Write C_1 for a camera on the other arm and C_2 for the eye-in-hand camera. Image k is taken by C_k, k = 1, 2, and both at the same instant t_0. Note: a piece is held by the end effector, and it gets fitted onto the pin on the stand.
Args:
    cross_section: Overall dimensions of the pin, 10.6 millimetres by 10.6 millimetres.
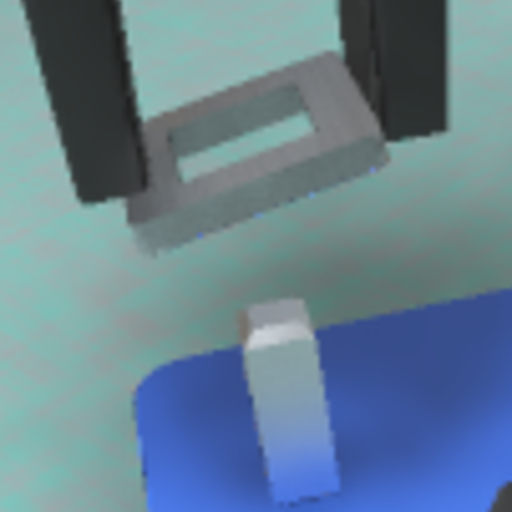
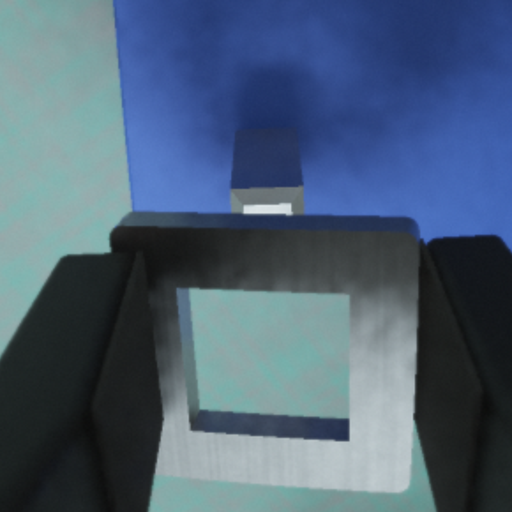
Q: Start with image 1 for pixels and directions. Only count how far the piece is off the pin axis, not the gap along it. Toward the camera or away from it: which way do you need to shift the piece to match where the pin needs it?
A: Away
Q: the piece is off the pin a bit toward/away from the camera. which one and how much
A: toward, 3.9 mm
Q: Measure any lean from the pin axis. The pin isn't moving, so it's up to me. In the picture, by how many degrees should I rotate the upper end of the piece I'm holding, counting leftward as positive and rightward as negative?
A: -11°
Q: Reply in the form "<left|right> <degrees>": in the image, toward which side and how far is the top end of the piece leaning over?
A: left 11
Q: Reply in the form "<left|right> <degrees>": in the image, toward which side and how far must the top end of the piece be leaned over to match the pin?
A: right 11
